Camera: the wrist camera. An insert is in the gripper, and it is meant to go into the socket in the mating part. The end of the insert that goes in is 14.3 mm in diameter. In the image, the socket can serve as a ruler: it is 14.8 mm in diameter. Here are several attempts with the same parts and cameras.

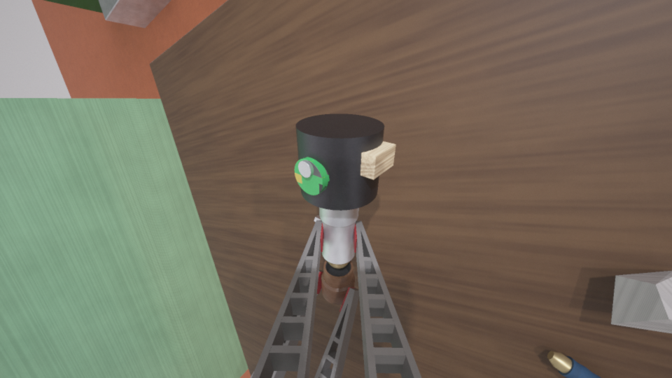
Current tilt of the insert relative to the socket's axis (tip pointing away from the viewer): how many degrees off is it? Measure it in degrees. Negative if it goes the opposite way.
0
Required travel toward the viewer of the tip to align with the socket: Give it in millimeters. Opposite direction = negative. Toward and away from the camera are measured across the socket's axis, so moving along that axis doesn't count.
0.0
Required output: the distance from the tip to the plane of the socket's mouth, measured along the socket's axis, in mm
4.5

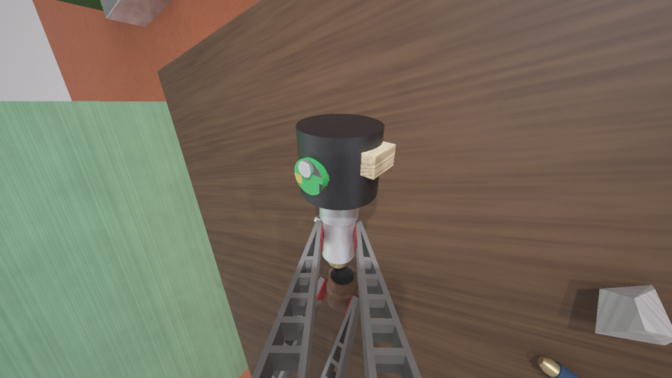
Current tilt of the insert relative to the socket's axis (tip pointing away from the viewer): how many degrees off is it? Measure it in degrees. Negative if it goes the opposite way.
0
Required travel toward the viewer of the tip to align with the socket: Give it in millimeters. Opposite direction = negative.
-3.4
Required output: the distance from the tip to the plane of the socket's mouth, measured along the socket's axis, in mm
16.0
